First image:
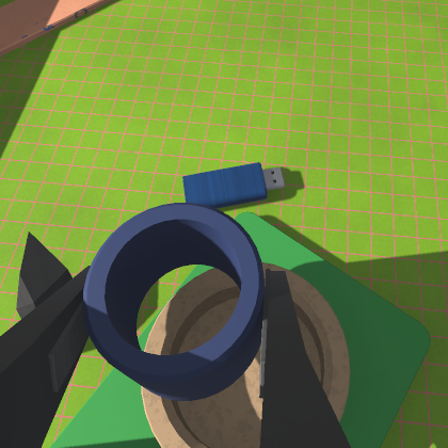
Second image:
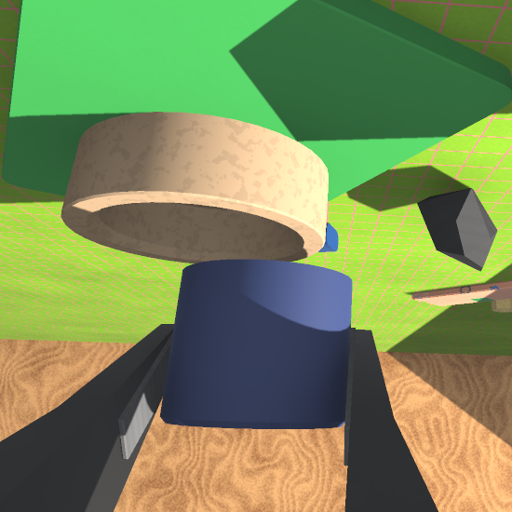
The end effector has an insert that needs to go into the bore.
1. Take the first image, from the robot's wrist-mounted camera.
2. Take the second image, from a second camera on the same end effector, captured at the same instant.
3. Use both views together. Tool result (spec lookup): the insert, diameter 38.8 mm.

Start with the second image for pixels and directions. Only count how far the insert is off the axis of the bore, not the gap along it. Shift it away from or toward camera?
Toward

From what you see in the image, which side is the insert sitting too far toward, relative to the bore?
The right

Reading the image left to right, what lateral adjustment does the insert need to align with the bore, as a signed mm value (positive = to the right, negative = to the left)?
-16.3 mm
